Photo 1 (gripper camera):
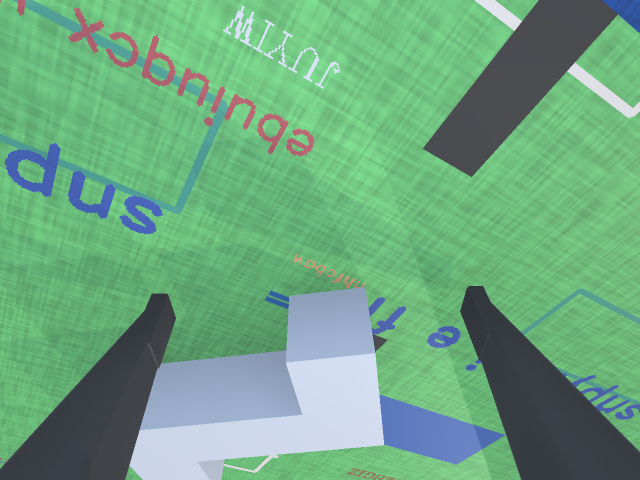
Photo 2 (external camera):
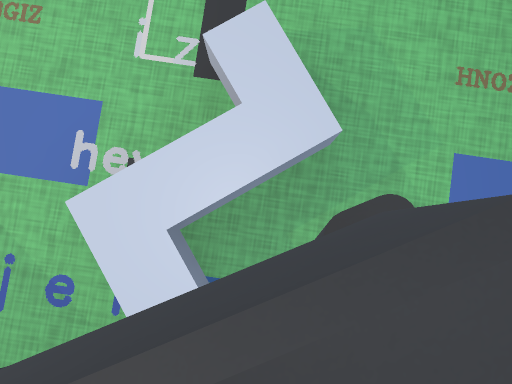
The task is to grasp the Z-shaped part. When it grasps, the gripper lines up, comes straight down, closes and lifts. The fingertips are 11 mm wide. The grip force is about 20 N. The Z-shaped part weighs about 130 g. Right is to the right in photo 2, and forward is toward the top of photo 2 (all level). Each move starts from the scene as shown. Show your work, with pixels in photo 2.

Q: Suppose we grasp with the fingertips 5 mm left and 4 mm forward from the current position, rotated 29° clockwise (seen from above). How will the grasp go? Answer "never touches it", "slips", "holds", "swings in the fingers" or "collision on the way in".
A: Open fingertips: (59, 288) and (301, 316)
Their height above the table: 7 mm
Way in: clear.
The fingers overlap it by 23 mm from their tips.
They meet a corner or a slope.
That's too steep for friction to hold.
Answer: slips

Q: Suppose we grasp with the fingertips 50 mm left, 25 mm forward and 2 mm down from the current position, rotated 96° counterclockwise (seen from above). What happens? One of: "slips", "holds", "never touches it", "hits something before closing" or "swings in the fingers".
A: Open fingertips: (25, 147) and (130, 360)
Their height above the table: 5 mm
Way in: clear.
Between the pads: nothing. They close 8 mm to the side of it.
Answer: never touches it

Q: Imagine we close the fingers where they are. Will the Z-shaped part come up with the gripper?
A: Open fingertips: (77, 359) and (304, 265)
Their height above the table: 7 mm
Way in: clear.
The fingers overlap it by 23 mm from their tips.
Width at the pads: 28 mm
Once gripped, the pads press on it about 5° from head-on.
Weight: about 130 g
Center of mass: (208, 170), 61 mm horizontally from the middle of where it's gripped
The pads can hold that.
Answer: Yes.

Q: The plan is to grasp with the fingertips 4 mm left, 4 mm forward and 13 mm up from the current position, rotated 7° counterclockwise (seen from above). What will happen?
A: Open fingertips: (61, 374) and (291, 244)
Their height above the table: 20 mm
Way in: clear.
The fingers overlap it by 10 mm from their tips.
Width at the pads: 28 mm
Once gripped, the pads press on it head-on.
Weight: about 130 g
Center of mass: (208, 170), 59 mm horizontally from the middle of where it's gripped
The pads can hold that.
Answer: It's held firmly, and lifts cleanly.

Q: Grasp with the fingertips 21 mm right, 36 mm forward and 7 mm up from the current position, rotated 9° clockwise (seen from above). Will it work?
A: Open fingertips: (118, 256) and (361, 198)
Their height above the table: 14 mm
Way in: a finger hits the Z-shaped part at (105, 264).
Answer: No
